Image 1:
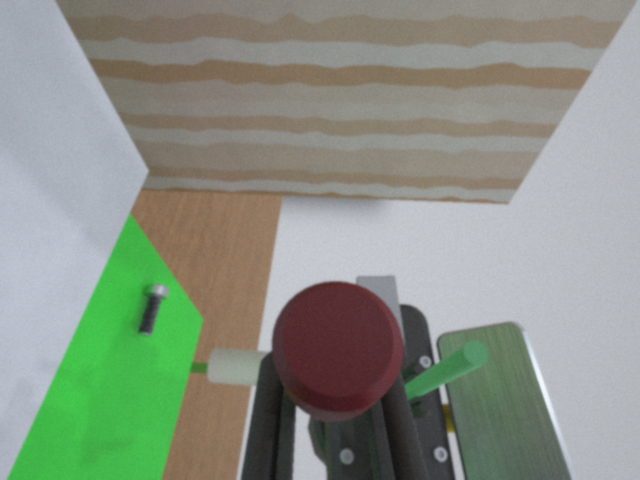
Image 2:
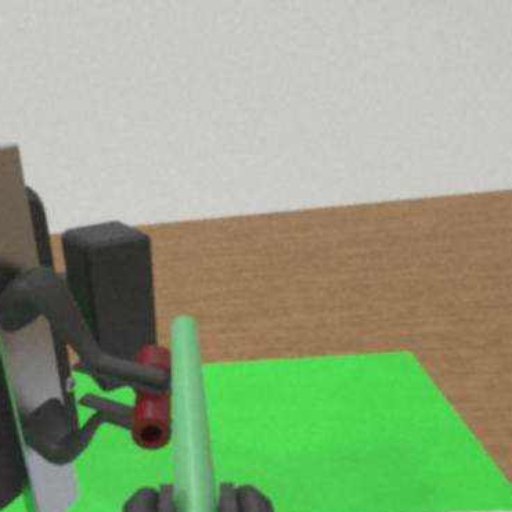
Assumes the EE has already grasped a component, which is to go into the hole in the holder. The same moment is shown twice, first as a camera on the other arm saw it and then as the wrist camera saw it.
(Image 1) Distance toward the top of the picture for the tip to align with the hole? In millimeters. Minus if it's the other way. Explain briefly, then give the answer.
Tip at x=476, y=352, hole at x=327, y=391
Gap along the axis ≈ 6.1 mm
Pushed straight in, it lands at x=489, y=344
Its miss has a component of 47.9 px toward the top of the picture
Scale that way ≈ 6.25 px/mm
Offset = 47.9 / 6.25 = 7.7 mm
=> -7.7
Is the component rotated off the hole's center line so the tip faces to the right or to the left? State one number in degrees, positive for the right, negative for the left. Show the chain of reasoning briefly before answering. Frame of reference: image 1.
Tip at x=476, y=352
50 mm back along its center line: x=408, y=392
If it were straight, that would be at x=412, y=393
The difference has a component of 3.7 px to the left
At about 3.26 px/mm, that's 3.7 / 3.26 = 1.1 mm
Its tail end leans asin(1.1 / 50) = 1° that way, so its tip points to the right
=> +1
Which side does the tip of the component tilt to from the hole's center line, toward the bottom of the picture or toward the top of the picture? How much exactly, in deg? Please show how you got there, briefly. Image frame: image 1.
Tip at x=476, y=352
50 mm back along its center line: x=408, y=392
If it were straight, that would be at x=412, y=393
The difference has a component of 0.9 px toward the top of the picture
At about 3.5 px/mm, that's 0.9 / 3.5 = 0.3 mm
Its tail end leans asin(0.3 / 50) = 0° that way
=> 0°
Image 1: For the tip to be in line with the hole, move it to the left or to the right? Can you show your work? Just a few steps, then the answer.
Tip at x=476, y=352, hole at x=327, y=391
Gap along the axis ≈ 6.1 mm
Pushed straight in, it lands at x=489, y=344
Its miss has a component of 168.9 px to the right
Scale that way ≈ 6.01 px/mm
Offset = 168.9 / 6.01 = 28.1 mm
=> Left
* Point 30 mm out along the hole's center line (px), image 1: x=323, y=411
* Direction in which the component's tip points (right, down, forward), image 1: [0.02, -0.49, -0.87]
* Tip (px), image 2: x=183, y=327
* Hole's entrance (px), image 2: x=151, y=434
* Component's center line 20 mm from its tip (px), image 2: x=188, y=392
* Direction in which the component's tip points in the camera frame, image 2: [-0.01, -0.49, 0.87]
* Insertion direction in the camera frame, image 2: [0.00, -0.47, 0.88]
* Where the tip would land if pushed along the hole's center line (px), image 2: x=183, y=313
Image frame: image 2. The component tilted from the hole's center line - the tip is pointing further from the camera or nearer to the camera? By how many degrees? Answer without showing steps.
1° nearer
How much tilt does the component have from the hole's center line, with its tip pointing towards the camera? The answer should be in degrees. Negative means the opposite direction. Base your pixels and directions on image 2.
+1
